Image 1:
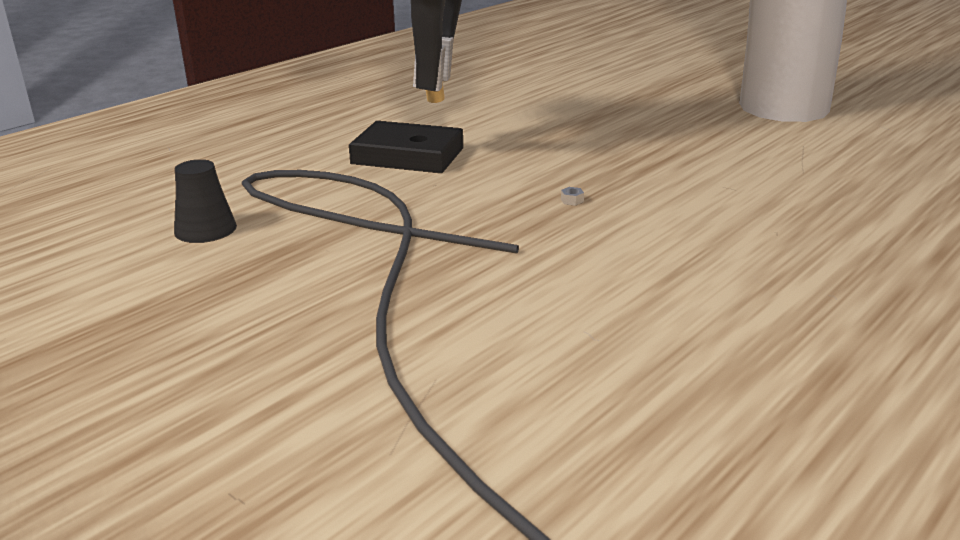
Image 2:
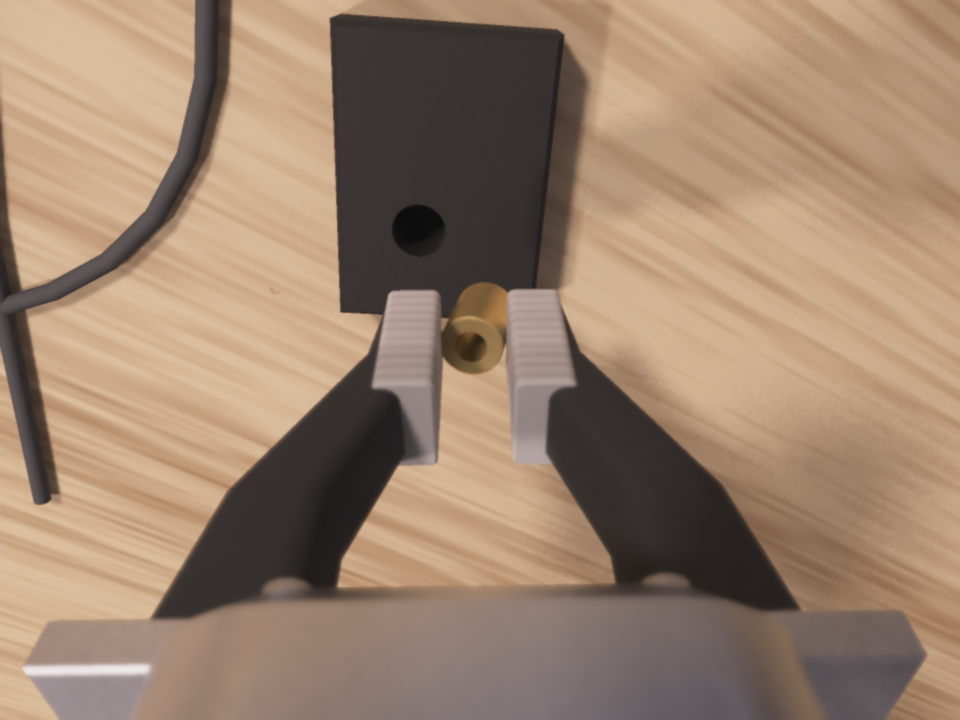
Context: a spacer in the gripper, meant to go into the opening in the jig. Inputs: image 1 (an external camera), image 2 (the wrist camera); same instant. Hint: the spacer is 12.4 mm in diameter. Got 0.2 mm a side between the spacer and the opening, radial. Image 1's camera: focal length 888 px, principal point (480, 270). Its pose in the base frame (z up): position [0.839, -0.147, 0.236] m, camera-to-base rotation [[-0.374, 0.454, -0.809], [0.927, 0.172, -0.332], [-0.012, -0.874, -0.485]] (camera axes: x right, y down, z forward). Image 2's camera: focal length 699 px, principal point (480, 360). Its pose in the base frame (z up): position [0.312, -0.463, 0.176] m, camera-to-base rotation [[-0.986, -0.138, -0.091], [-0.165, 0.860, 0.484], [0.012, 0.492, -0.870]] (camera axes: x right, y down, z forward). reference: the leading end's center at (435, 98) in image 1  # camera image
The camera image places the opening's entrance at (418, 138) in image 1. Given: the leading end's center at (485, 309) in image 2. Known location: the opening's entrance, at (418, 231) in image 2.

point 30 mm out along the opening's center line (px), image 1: (416, 96)
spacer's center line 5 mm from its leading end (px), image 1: (434, 92)
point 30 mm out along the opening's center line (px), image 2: (409, 280)
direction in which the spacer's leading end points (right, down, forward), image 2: [0.16, -0.45, 0.88]
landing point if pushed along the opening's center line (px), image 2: (483, 267)
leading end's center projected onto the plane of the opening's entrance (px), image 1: (437, 131)
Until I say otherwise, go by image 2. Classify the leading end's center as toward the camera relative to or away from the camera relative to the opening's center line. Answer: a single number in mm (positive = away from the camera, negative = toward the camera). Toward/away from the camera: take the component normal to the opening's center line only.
7.9
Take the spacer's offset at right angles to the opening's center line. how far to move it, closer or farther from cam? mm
closer, 7.9 mm
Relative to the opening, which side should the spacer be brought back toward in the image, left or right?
Left
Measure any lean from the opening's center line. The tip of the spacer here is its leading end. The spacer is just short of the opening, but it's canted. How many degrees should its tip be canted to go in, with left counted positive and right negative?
+10°
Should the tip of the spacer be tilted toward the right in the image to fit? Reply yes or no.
no
